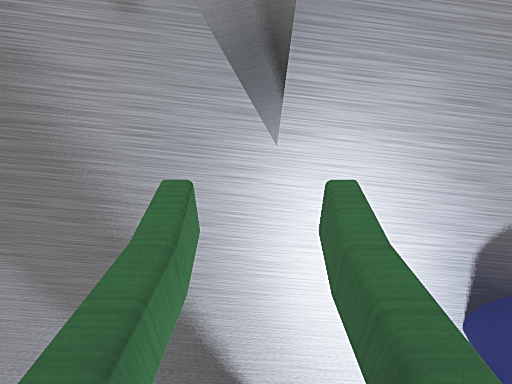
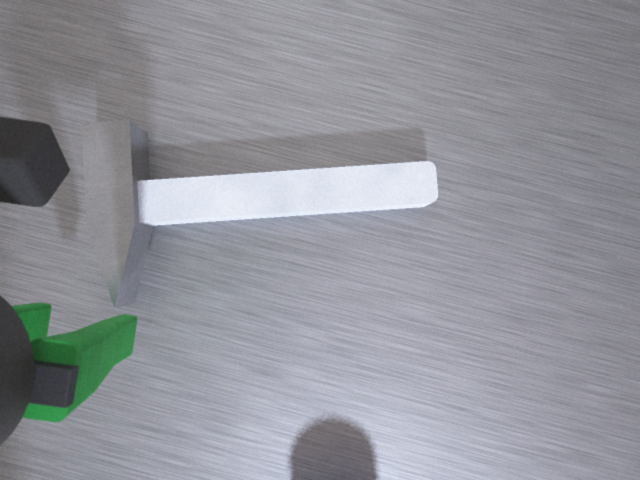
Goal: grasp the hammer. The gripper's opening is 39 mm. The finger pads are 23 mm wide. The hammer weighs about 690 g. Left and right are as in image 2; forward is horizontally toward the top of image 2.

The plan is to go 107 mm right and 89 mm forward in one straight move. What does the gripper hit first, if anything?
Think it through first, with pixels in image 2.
Path of the gripper's tip: (83, 329) to (274, 171)
Height above the table: 51 mm to 51 mm
Nothing is in the way.
Answer: Nothing
